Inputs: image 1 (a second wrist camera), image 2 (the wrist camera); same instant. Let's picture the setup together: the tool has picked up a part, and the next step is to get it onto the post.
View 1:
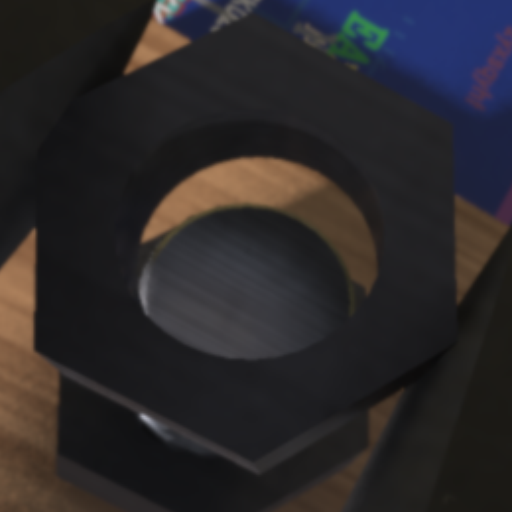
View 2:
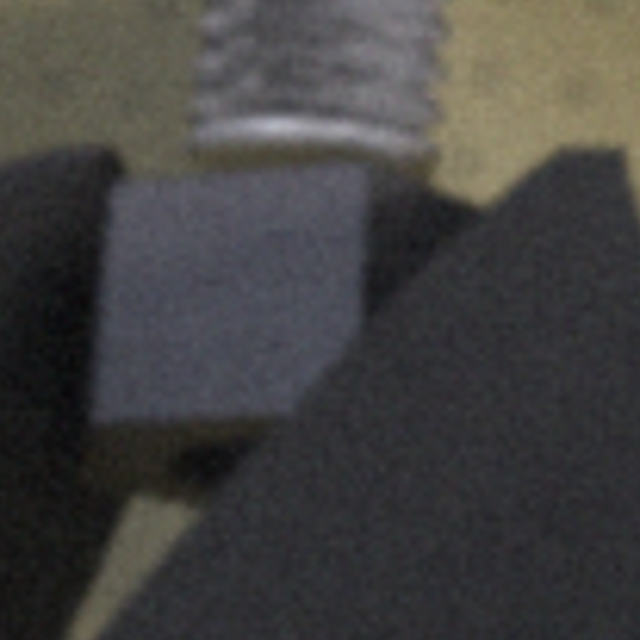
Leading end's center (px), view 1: (259, 268)
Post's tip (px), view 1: (250, 300)
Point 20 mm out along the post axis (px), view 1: (285, 225)
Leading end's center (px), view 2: (316, 248)
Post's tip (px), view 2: (309, 169)
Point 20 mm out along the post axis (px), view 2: (281, 510)
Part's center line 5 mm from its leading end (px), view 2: (311, 329)
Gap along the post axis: 5 mm
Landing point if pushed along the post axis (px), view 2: (323, 174)
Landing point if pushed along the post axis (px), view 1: (252, 284)
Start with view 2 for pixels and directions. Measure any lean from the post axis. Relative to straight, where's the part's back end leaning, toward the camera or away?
It's leaning toward the camera.
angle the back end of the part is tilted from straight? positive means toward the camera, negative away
+9°
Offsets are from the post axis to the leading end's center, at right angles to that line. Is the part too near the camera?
No
